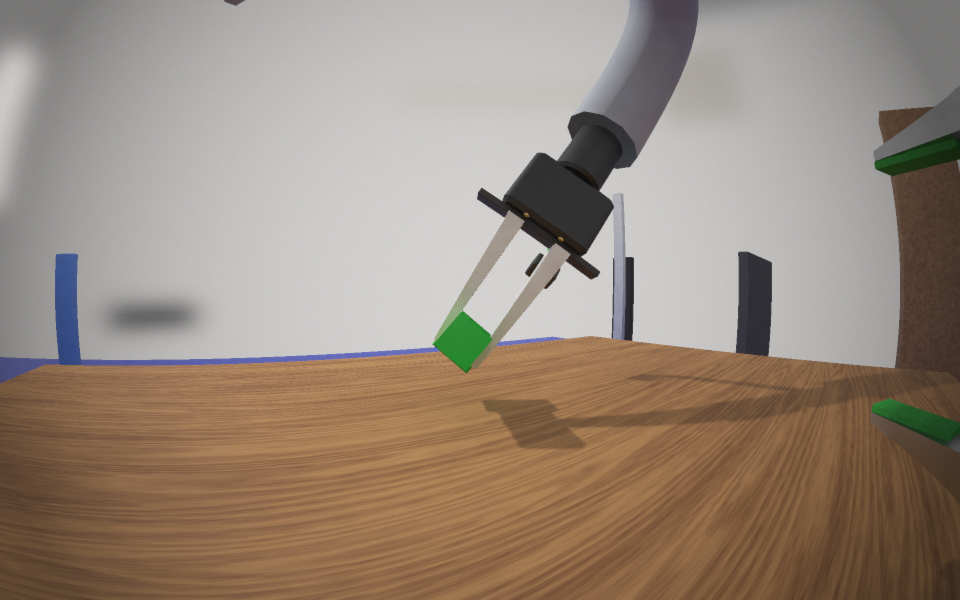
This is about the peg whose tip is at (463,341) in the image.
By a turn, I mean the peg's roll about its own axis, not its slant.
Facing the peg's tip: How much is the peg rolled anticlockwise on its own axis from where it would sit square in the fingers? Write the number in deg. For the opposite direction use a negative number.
-6

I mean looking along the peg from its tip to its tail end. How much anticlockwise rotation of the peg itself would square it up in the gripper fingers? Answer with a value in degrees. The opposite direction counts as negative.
6
